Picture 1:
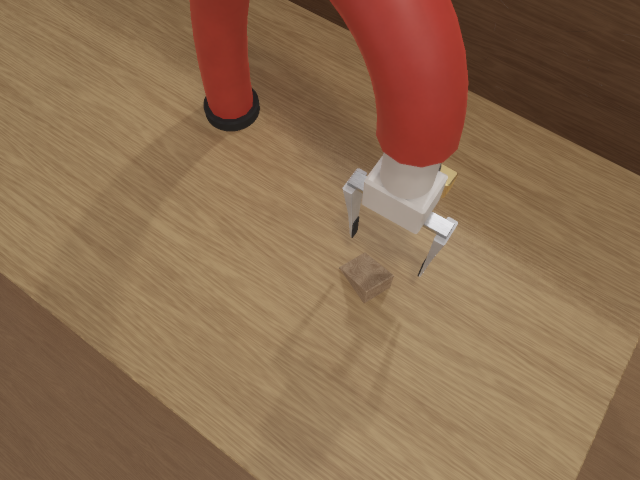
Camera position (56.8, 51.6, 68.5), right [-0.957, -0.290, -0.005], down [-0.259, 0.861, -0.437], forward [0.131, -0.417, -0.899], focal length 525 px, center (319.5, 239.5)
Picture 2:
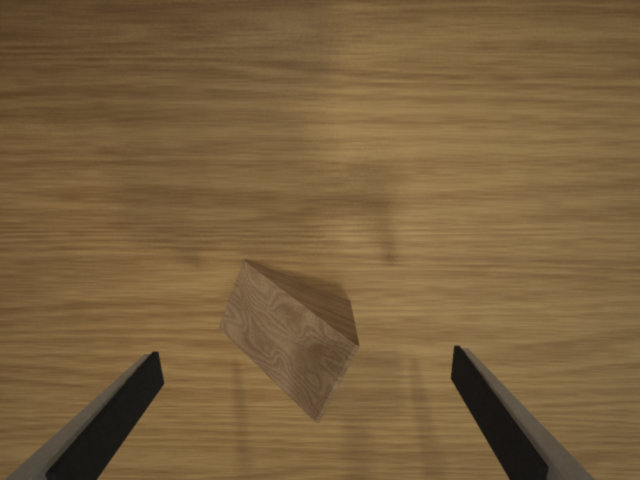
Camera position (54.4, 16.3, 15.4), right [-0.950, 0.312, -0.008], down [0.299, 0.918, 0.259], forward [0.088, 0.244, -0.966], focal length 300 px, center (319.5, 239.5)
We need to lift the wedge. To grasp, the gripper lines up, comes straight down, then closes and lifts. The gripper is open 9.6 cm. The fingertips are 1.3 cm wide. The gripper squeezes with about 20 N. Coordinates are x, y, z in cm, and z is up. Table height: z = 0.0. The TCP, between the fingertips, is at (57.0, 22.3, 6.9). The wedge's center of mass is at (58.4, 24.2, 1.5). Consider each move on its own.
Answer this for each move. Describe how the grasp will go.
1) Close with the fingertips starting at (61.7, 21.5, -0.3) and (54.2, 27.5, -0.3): A finger hits the table on the way in.
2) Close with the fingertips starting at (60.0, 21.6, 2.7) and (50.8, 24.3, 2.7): It slips out of the fingers as they lift.
